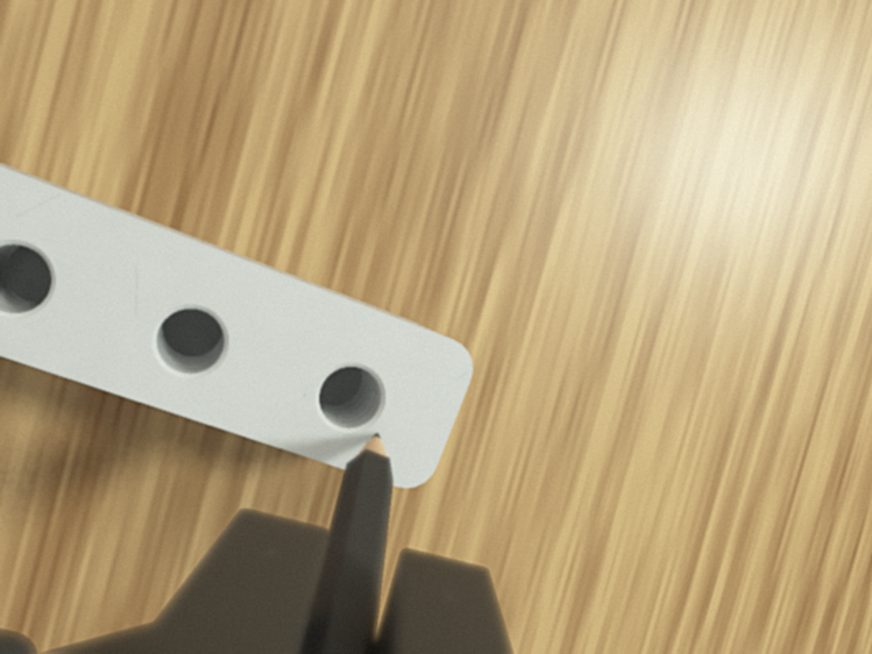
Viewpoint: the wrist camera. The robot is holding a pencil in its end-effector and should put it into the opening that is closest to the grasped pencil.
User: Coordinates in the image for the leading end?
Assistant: (377, 434)
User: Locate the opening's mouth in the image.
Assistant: (350, 398)
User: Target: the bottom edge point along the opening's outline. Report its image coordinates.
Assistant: (351, 429)
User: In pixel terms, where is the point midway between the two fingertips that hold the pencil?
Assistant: (338, 642)
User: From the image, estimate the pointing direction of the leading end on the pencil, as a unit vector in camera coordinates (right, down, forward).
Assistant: [0.00, -0.21, 0.98]
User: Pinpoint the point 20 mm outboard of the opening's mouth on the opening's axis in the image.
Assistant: (372, 423)
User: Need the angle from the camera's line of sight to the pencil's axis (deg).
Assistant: 19 degrees
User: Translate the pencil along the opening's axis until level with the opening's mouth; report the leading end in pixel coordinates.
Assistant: (376, 434)
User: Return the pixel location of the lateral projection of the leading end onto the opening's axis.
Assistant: (351, 398)
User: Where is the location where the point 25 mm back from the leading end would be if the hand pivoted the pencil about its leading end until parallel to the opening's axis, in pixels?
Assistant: (410, 474)
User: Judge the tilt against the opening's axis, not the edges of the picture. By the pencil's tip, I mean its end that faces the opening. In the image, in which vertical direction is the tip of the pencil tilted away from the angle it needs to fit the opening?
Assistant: Up
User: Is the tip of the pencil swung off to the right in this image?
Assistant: Yes.
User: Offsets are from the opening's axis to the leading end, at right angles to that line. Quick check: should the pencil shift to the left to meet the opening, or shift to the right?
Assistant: It should shift to the left.
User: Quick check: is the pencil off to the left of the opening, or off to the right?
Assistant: It's off to the right.
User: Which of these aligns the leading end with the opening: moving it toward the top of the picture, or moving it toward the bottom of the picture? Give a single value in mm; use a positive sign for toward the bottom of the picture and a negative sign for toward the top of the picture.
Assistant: -6.2
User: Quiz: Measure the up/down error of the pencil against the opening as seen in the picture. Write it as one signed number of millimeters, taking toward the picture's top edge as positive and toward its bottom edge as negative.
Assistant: -6.2 mm
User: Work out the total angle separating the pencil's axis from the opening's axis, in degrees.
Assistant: 15 degrees
